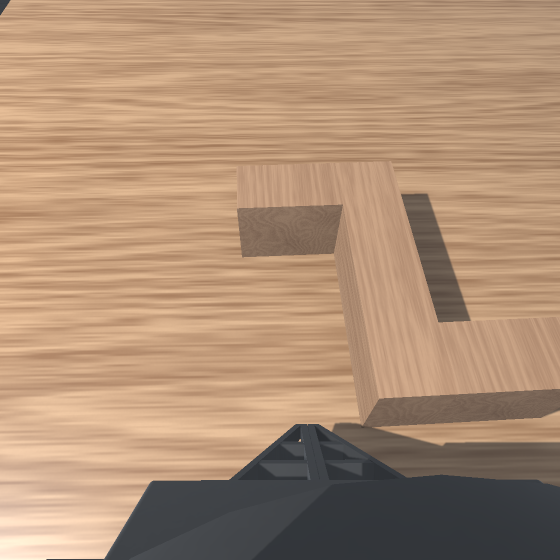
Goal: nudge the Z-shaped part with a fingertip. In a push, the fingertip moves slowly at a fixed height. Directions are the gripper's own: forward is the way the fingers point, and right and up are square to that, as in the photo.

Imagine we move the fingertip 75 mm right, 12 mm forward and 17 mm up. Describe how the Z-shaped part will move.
It slides, and turns counterclockwise by about 35° (seen from above).

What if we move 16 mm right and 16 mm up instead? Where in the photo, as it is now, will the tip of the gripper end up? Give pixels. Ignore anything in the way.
(358, 380)

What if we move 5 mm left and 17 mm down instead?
(289, 483)

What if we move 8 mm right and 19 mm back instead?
(340, 455)
